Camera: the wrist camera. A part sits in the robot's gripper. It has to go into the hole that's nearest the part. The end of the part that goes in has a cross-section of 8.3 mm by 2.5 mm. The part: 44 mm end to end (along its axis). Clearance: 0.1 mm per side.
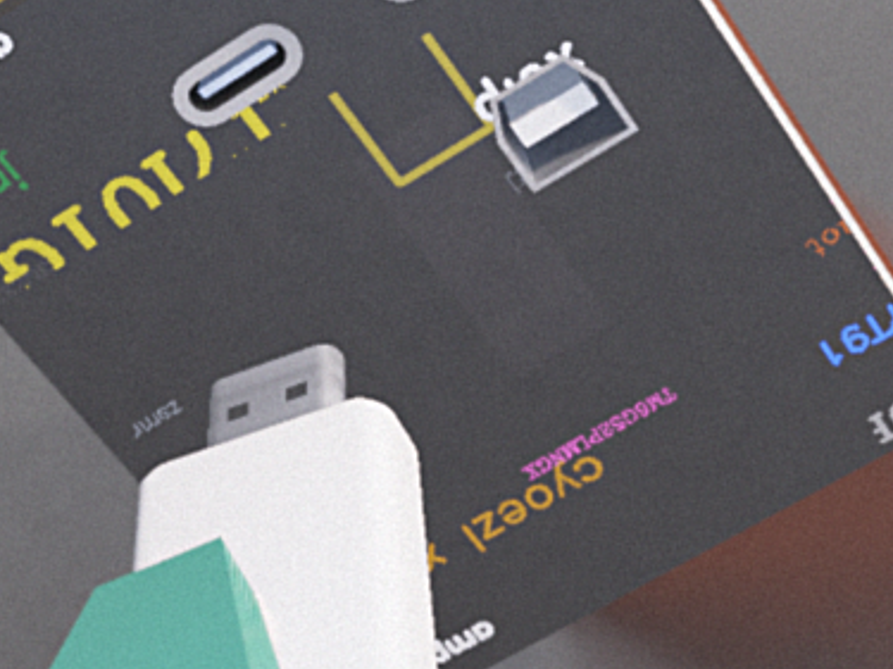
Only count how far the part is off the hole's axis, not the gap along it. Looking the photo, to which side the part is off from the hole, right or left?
Right

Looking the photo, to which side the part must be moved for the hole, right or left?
Left

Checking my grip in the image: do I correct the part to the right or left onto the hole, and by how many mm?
Left, 2.6 mm

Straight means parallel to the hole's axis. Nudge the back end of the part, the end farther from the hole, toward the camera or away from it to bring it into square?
Toward the camera

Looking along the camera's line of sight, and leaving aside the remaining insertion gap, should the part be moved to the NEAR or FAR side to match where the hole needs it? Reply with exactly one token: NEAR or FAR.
NEAR

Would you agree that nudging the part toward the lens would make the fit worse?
No

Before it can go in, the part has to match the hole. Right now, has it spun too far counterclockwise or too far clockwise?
clockwise

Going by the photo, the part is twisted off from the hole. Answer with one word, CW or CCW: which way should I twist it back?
CCW

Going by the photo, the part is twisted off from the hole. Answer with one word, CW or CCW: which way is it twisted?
CW
